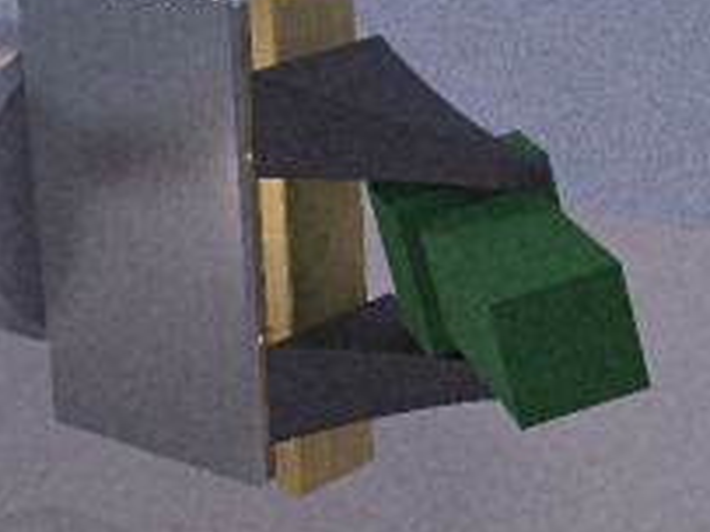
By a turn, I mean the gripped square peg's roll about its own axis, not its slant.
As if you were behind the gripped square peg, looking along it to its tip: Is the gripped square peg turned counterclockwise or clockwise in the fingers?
Clockwise
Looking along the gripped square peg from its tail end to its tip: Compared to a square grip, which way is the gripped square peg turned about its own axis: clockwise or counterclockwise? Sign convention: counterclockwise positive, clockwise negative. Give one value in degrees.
-13
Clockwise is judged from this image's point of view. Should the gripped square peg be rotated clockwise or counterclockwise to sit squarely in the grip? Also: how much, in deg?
Clockwise, 13°
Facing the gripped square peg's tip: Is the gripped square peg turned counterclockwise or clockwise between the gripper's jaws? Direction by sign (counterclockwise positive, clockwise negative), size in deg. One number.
13
